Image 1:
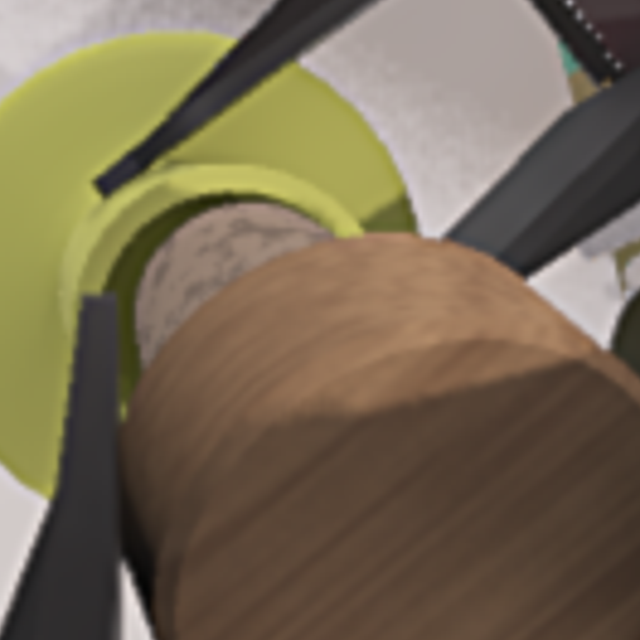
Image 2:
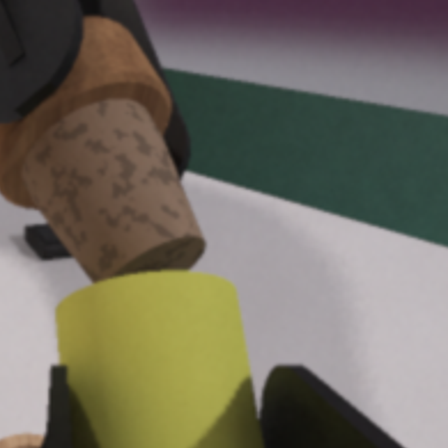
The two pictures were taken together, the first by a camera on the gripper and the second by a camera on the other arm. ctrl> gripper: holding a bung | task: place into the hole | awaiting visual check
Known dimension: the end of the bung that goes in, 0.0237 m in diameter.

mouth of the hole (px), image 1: [233, 327]
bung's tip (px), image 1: [241, 305]
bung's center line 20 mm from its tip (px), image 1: [321, 420]
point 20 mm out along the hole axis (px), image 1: [274, 358]
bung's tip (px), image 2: [154, 271]
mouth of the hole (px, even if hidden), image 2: [144, 305]
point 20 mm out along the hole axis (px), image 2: [130, 193]
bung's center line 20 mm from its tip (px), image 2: [99, 175]
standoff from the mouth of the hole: 5 mm
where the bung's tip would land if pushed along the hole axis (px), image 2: [158, 301]
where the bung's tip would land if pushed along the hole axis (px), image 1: [232, 299]
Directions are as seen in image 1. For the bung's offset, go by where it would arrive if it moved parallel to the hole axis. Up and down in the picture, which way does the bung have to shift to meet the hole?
Down
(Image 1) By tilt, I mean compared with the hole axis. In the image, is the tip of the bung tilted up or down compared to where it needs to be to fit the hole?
up
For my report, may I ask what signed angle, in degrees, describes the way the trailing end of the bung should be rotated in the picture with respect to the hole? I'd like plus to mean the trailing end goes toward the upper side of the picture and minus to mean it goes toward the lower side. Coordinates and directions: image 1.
+18°
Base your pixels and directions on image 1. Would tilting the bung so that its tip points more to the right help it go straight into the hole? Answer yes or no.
yes
